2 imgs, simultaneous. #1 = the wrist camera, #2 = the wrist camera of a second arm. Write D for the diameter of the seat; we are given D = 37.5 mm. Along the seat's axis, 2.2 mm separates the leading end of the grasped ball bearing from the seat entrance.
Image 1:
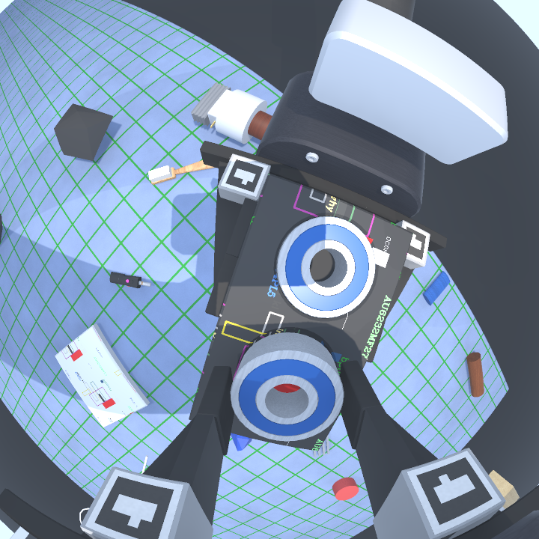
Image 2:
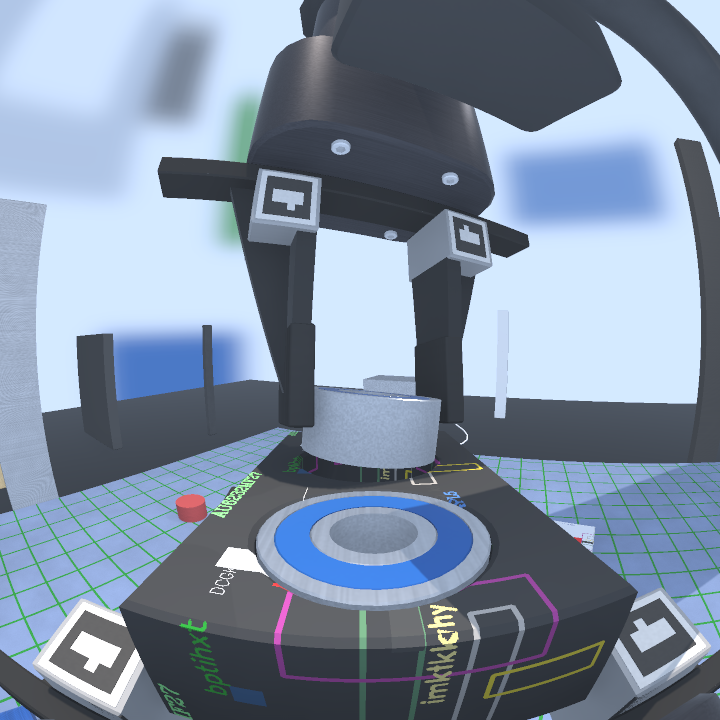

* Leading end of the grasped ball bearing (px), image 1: (287, 377)
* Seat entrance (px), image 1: (287, 374)
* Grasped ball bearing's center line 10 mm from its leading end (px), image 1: (287, 391)
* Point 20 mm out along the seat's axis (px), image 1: (293, 403)
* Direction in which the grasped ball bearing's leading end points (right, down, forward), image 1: [0.07, -0.10, 0.99]
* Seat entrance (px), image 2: (367, 458)
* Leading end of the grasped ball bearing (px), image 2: (368, 450)
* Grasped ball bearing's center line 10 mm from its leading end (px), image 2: (371, 415)
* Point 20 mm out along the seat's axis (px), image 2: (368, 387)
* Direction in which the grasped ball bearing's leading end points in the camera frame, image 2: [-0.10, 0.99, -0.05]
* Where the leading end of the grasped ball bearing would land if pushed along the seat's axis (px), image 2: (368, 458)
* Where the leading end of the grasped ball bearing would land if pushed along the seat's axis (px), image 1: (286, 375)
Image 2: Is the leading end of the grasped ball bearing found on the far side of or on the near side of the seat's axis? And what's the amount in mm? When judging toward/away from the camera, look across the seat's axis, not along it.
0.1 mm to the far side
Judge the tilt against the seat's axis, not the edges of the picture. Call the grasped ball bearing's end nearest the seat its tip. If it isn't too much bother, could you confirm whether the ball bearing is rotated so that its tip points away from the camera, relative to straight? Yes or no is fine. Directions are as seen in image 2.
No
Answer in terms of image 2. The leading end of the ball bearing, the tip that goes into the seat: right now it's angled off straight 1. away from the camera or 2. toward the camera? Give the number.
2
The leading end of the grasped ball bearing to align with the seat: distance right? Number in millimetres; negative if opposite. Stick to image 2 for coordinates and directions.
-0.1
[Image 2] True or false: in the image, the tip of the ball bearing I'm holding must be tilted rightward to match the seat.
True
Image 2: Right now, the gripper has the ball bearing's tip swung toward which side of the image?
Left
